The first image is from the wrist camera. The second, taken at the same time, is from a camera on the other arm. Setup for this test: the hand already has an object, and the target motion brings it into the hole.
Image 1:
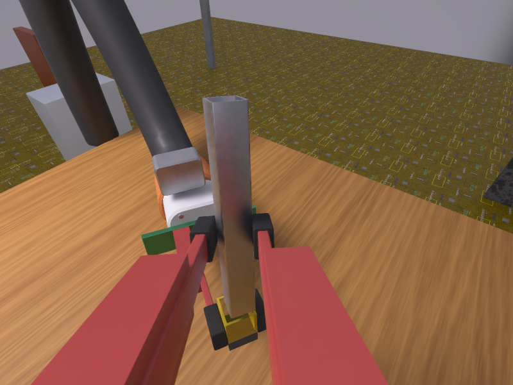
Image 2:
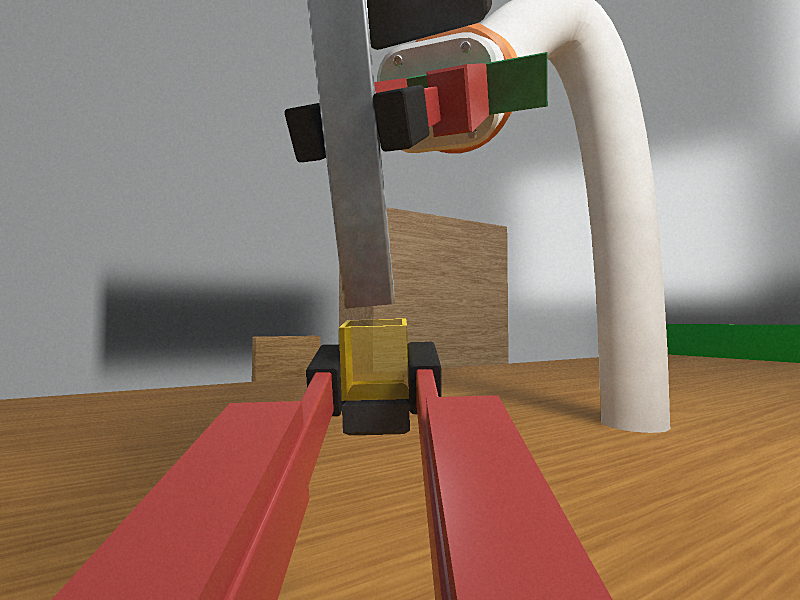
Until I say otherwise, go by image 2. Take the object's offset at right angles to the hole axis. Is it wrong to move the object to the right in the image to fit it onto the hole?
No

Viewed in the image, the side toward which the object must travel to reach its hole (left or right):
Right

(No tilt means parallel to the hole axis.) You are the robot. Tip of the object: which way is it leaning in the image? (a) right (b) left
a

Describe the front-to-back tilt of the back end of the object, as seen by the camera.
Leaning toward the camera

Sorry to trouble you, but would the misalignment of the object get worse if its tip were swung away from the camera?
Yes

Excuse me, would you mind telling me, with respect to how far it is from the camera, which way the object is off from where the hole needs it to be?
Too far from the camera

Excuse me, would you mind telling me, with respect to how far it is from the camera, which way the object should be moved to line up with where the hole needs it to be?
Nearer the camera

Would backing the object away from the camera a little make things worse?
Yes
